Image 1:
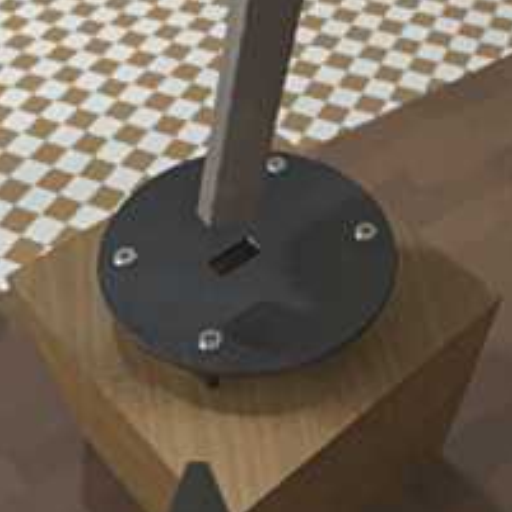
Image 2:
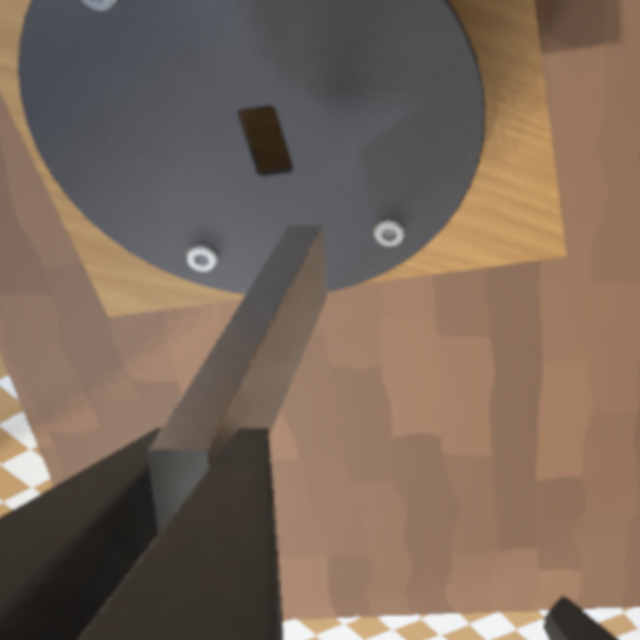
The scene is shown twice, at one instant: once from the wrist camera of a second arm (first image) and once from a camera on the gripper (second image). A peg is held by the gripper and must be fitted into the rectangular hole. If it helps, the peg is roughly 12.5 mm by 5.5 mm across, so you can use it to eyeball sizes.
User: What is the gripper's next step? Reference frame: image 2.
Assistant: Tilt the peg's tail end 6.7° right and 14.6° away from the camera, pivoting on its tip. Twist it 8.4° counterclockwise, as seen from its tail end. Move the peg 11.4 mm left and 2.6 mm toward the camera. Then guide it straight in.
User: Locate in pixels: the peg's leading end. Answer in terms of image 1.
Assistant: [227, 214]
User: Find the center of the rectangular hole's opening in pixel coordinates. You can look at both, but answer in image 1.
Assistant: [235, 256]
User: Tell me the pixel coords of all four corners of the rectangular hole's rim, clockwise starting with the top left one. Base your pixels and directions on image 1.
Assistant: [206, 262], [246, 236], [262, 250], [222, 277]
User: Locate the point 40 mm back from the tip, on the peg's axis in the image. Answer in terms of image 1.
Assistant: [260, 38]
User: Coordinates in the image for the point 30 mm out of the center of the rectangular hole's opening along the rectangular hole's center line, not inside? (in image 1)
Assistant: [226, 169]
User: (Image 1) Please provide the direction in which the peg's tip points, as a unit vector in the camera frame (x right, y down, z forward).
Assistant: [-0.20, 0.71, 0.68]
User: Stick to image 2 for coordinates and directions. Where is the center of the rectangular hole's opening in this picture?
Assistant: [266, 141]
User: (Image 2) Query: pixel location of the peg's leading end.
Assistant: [307, 262]
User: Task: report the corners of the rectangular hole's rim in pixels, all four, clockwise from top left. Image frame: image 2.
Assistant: [236, 110], [274, 105], [294, 172], [258, 177]
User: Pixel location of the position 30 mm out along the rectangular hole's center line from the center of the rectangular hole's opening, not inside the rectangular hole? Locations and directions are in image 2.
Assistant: [234, 240]
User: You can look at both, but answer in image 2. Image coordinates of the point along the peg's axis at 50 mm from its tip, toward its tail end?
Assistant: [225, 424]
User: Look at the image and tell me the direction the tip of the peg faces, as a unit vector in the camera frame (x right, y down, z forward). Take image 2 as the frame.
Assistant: [0.00, -0.33, 0.94]
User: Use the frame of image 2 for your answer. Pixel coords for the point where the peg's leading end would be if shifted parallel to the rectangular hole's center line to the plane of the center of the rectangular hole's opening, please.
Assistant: [326, 171]
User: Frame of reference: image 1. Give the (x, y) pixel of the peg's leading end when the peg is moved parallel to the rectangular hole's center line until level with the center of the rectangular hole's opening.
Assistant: [234, 291]
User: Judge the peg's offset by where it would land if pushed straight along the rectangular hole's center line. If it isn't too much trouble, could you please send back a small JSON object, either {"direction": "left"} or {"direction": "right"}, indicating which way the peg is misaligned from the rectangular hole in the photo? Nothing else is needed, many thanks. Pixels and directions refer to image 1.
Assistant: {"direction": "left"}
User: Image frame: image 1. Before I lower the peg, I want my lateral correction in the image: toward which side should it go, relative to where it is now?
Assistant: The right.
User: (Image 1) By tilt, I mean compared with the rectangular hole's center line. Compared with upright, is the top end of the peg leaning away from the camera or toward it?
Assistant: away
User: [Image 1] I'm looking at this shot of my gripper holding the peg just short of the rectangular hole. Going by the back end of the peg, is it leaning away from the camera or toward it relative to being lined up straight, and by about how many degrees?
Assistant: Away from the camera, 9.0°
